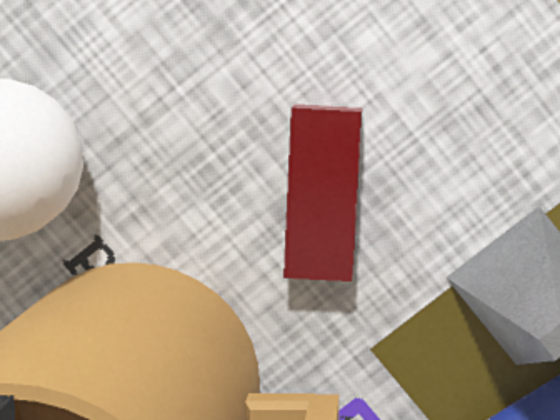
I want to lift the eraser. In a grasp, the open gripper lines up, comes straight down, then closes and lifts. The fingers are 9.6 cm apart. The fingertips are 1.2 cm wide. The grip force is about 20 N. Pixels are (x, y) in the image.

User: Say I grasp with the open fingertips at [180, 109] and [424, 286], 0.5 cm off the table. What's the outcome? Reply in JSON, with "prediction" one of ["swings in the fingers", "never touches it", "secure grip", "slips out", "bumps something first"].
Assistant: {"prediction": "secure grip"}
